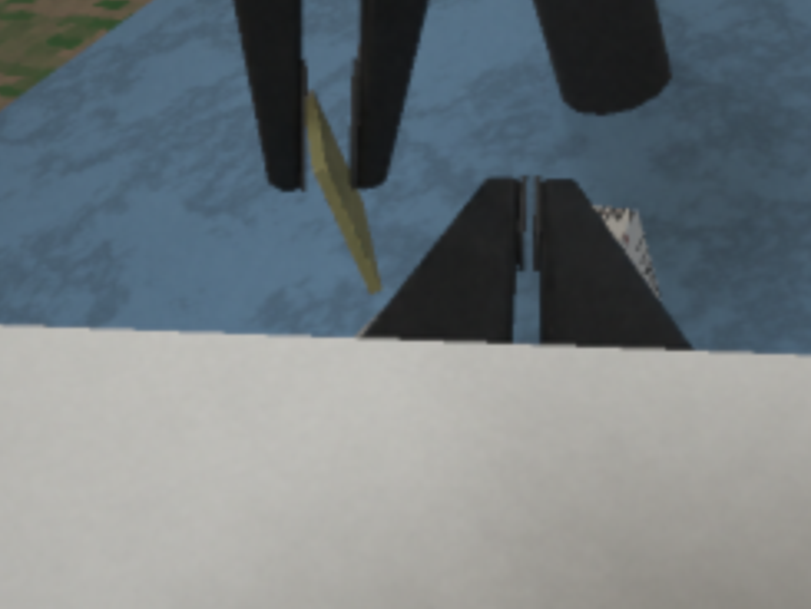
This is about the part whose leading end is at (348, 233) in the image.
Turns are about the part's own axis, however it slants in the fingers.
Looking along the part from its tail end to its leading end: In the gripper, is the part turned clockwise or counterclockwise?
Clockwise
